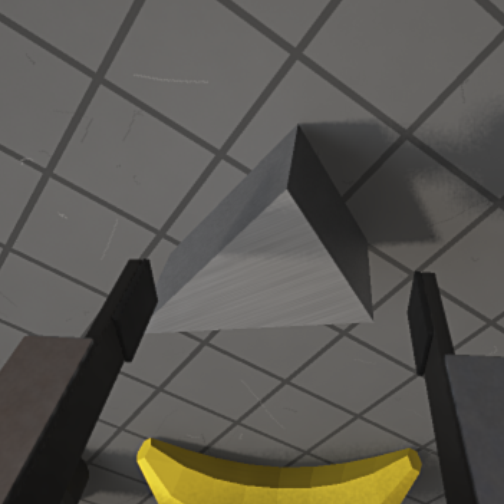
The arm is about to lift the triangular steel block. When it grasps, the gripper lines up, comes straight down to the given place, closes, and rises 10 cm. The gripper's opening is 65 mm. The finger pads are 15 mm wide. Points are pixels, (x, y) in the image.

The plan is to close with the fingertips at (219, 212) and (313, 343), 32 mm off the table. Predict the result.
It's held firmly, and lifts cleanly.
